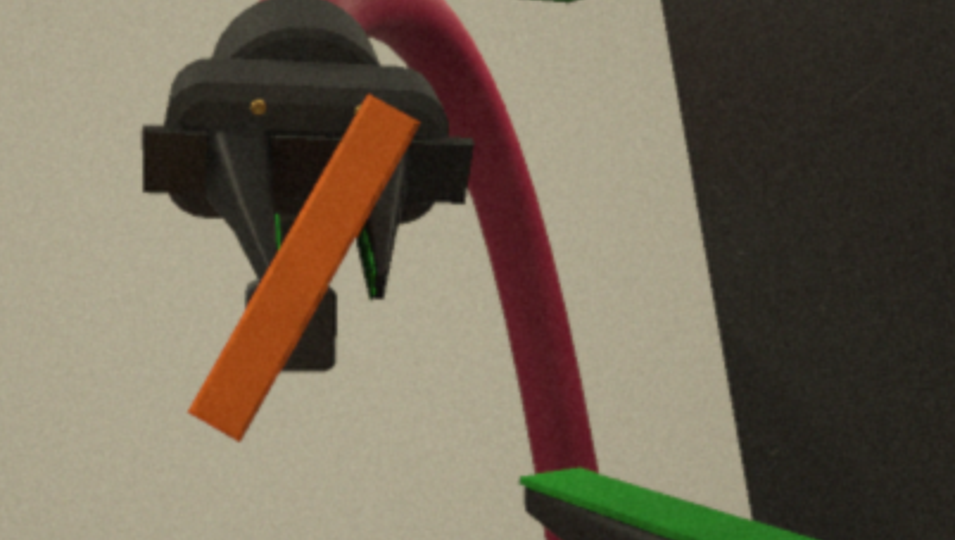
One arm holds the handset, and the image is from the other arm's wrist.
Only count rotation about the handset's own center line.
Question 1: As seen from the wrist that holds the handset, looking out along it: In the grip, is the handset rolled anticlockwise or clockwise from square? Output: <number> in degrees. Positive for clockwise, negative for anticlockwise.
-28

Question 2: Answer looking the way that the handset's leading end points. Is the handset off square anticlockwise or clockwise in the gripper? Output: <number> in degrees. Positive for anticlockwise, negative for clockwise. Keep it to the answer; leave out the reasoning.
28

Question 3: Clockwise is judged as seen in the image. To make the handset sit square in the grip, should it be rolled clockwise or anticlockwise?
Anticlockwise
